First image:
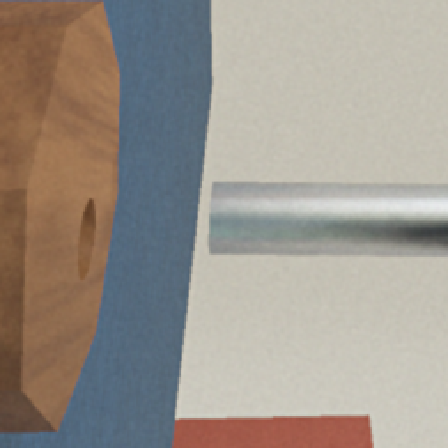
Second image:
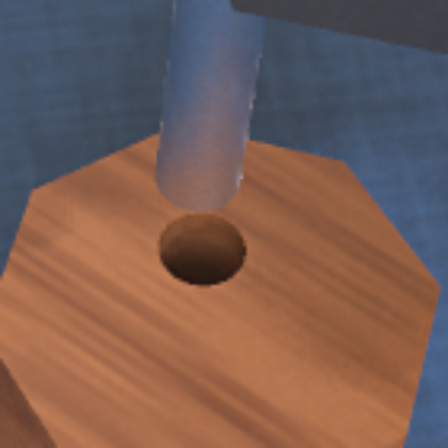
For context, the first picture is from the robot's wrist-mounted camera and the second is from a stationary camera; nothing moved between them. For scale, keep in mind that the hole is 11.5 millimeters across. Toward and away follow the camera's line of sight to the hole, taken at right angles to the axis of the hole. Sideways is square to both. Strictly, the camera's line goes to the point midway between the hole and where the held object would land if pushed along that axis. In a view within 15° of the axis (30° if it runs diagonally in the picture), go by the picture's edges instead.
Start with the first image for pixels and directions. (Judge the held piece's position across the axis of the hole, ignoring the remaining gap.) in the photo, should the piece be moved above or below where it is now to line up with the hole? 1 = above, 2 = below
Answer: 2

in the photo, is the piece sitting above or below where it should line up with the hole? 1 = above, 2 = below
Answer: 1
